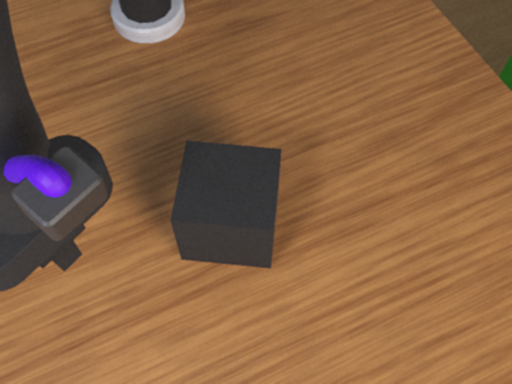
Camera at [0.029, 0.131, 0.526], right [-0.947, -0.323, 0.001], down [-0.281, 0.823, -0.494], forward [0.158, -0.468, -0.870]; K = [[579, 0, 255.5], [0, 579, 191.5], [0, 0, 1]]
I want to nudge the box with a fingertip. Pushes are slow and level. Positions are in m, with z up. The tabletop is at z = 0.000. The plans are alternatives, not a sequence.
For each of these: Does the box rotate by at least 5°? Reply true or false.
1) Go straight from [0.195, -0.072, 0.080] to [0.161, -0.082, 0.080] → true
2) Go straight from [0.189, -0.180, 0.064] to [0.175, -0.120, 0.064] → true
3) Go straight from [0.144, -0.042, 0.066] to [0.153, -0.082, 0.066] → true
